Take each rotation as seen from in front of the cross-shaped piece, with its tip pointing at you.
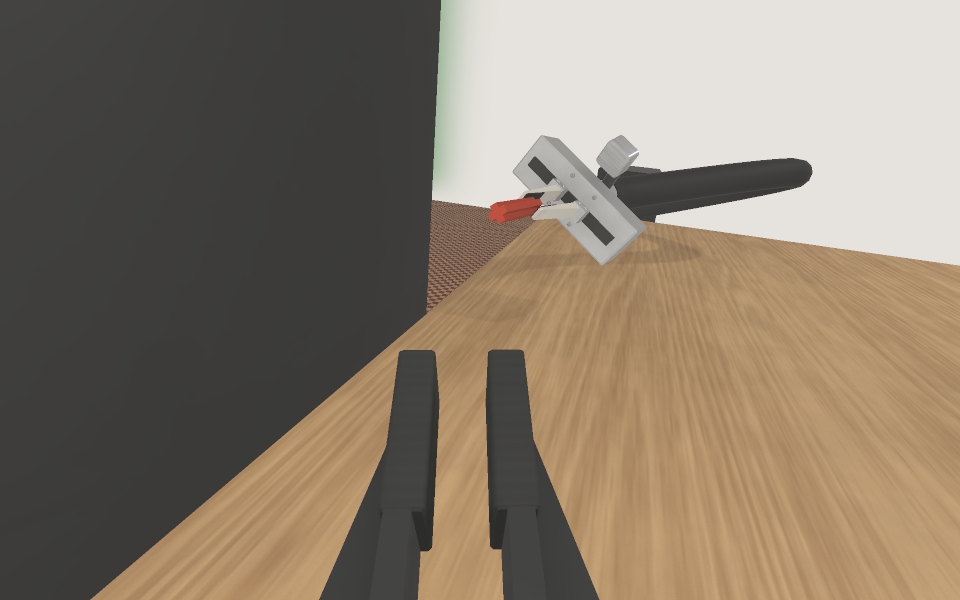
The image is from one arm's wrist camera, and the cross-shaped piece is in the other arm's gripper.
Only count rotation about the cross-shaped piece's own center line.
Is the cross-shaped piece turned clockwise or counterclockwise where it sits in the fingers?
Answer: clockwise

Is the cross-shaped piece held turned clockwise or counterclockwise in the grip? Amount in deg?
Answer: clockwise, 17.3°
